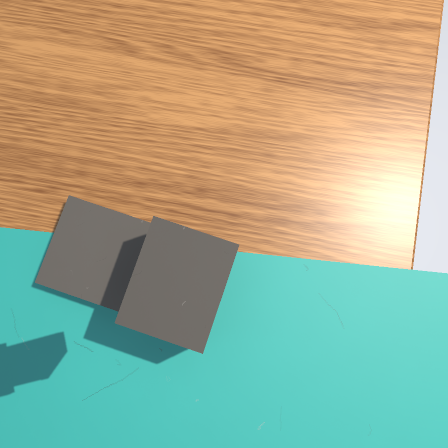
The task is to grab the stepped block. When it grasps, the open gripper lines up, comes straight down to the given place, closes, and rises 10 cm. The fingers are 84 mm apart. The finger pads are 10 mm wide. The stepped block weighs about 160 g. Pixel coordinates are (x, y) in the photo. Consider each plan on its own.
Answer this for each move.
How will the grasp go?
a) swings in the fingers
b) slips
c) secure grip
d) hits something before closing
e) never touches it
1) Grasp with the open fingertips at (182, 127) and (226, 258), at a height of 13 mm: d
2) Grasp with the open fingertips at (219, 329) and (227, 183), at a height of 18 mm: d
